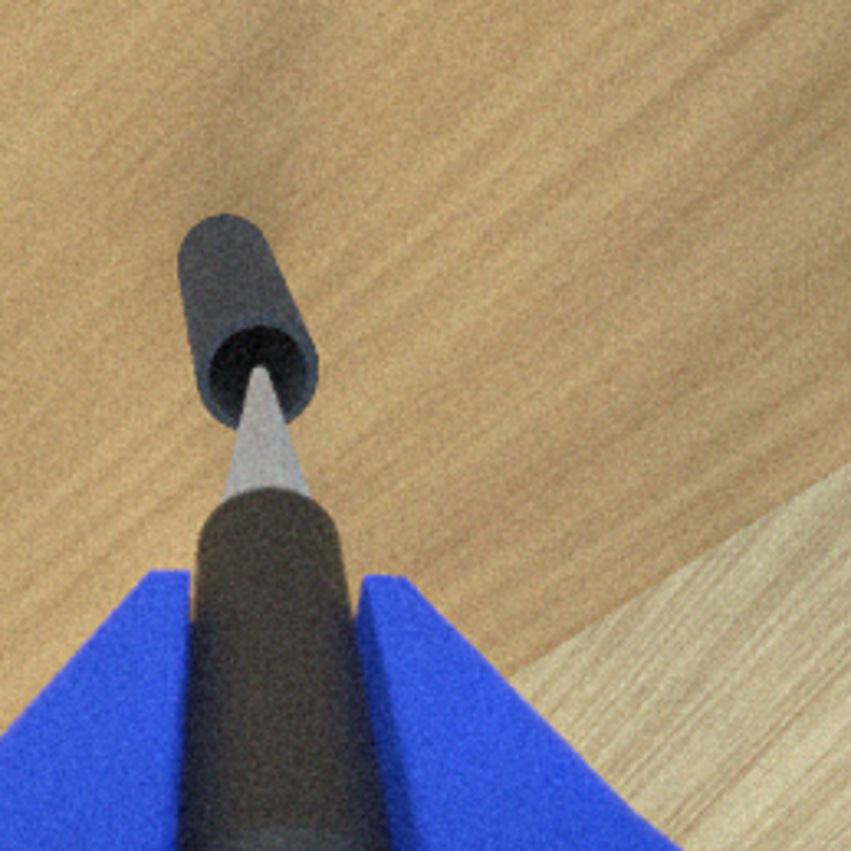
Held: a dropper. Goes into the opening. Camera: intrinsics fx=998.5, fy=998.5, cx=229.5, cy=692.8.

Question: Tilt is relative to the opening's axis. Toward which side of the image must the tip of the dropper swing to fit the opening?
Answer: Left
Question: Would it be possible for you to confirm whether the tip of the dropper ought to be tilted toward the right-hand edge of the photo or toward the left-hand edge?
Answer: It ought to be tilted toward the left-hand edge.
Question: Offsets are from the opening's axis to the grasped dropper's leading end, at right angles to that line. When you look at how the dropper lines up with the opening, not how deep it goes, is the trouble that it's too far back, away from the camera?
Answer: No
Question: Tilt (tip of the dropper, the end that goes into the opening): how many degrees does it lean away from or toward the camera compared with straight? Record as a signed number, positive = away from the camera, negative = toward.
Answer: 4°
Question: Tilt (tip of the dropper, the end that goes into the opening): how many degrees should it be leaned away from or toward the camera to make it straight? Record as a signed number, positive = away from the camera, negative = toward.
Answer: -4°
